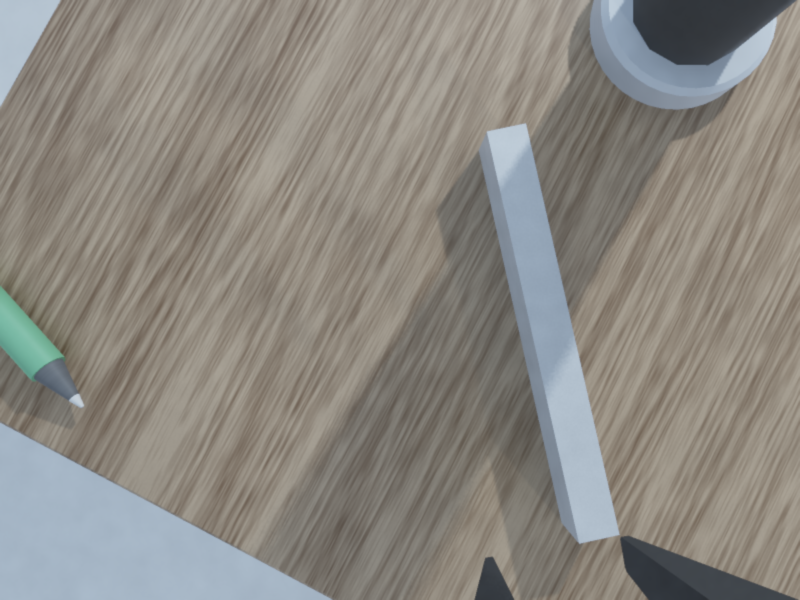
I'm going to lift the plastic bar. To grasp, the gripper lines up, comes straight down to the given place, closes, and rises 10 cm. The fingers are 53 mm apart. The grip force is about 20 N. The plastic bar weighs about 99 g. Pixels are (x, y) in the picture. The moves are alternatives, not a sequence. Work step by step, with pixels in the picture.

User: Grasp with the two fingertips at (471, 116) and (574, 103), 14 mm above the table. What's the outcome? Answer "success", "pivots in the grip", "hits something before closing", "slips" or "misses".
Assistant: Way in: clear.
Between the pads: nothing. They close 5 mm to the side of it.
Answer: misses

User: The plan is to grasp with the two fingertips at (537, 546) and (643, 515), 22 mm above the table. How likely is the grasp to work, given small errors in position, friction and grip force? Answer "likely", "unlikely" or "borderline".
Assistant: Way in: clear.
The fingers overlap it by 7 mm from their tips.
Width at the pads: 19 mm
Once gripped, the pads press on it head-on.
Weight: about 99 g
Center of mass: (544, 329), 97 mm horizontally from the middle of where it's gripped
The pads can hold that.
Answer: likely

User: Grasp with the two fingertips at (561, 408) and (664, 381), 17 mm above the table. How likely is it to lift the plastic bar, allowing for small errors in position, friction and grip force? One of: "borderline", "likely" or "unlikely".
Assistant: Way in: a finger hits the plastic bar at (571, 423).
Answer: unlikely

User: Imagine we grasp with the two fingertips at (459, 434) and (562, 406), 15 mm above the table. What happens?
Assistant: Way in: a finger hits the plastic bar at (567, 399).
Answer: A finger hits the plastic bar on the way in.
